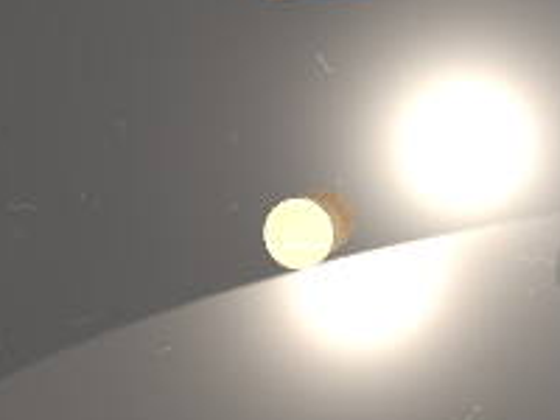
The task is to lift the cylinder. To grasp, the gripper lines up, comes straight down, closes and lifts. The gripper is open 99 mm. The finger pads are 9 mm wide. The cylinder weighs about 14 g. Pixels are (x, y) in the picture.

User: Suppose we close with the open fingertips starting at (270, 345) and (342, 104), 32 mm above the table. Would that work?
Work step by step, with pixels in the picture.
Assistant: Way in: clear.
The fingers overlap it by 9 mm from their tips.
Width at the pads: 26 mm
Once gripped, the pads press on it head-on.
Weight: about 14 g
Center of mass: (311, 226), 1 mm horizontally from the middle of where it's gripped
The pads can hold that.
Answer: Yes
